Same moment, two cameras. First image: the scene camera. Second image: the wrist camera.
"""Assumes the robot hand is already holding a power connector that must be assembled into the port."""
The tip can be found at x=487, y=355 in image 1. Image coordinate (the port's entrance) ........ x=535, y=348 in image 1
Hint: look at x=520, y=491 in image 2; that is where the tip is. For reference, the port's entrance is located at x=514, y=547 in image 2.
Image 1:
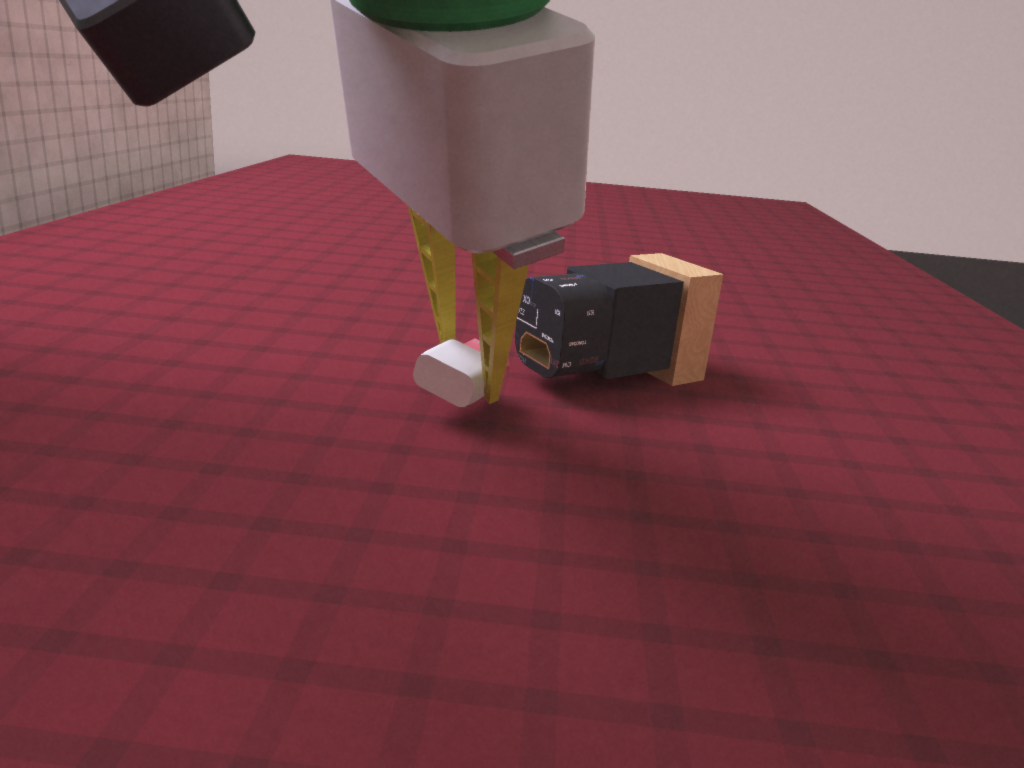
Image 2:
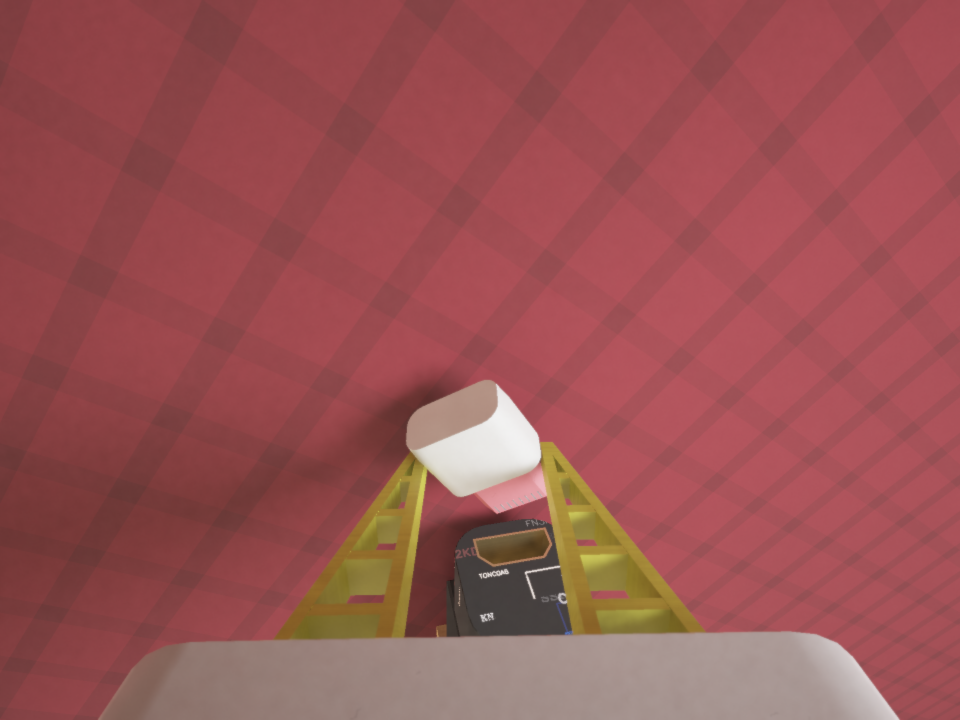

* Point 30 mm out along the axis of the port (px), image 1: x=479, y=356
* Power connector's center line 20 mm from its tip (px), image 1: x=466, y=367
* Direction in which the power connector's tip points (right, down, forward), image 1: [0.43, -0.29, 0.86]
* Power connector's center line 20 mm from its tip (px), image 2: x=488, y=456
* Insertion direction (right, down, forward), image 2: [-0.03, 0.83, 0.55]
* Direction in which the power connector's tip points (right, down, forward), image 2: [0.50, 0.64, 0.59]
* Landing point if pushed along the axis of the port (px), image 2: x=514, y=547
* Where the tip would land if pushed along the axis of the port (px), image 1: x=534, y=348
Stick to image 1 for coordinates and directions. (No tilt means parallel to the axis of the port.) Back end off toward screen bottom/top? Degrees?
Toward screen bottom, 11°
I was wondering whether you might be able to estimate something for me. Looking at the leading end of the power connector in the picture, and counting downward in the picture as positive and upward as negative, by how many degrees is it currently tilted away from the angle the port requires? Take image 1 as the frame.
-11°
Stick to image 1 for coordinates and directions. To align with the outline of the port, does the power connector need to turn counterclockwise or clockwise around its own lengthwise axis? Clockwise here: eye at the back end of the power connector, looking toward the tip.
Counterclockwise
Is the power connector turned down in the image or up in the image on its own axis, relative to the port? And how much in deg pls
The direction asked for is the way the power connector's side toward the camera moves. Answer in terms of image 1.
13 degrees down
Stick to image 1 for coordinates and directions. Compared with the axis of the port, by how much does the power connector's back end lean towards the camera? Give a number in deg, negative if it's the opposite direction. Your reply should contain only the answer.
31
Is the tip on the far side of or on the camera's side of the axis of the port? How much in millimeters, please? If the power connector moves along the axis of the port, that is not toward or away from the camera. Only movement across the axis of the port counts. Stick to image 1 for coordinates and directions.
0 mm
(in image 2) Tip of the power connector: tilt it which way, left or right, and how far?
30° to the left
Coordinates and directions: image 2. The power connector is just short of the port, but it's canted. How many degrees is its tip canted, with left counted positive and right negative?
-30°
